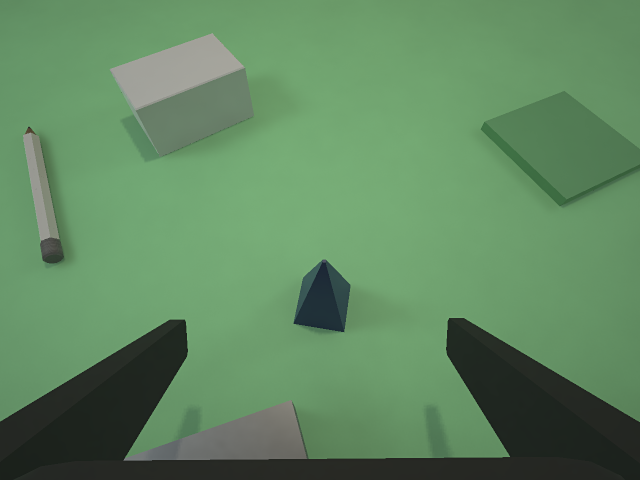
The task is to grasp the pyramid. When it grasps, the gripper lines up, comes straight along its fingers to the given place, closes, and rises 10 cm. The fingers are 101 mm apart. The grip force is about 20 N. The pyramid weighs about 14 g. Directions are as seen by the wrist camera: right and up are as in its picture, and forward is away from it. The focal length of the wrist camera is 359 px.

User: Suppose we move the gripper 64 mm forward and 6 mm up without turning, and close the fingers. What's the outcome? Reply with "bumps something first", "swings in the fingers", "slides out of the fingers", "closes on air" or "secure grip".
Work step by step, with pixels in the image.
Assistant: Open fingertips: [228, 296] and [406, 295]
Their height above the table: 7 mm
Way in: clear.
The fingers overlap it by 24 mm from their tips.
Width at the pads: 27 mm
Once gripped, the pads press on it about 15° from head-on.
Weight: about 14 g
Center of mass: [323, 294]
The pads can hold that.
Answer: secure grip
